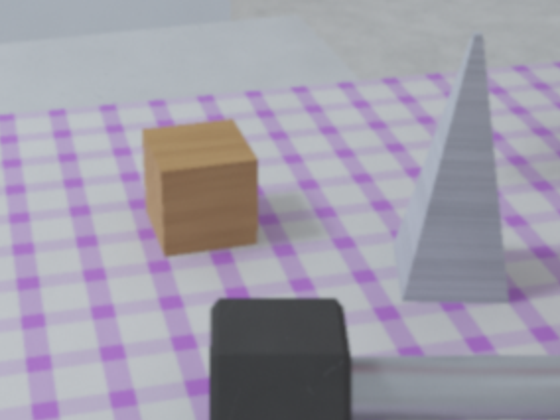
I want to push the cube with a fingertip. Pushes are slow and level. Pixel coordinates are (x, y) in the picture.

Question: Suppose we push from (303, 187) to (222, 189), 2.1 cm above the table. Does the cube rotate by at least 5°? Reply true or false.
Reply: false
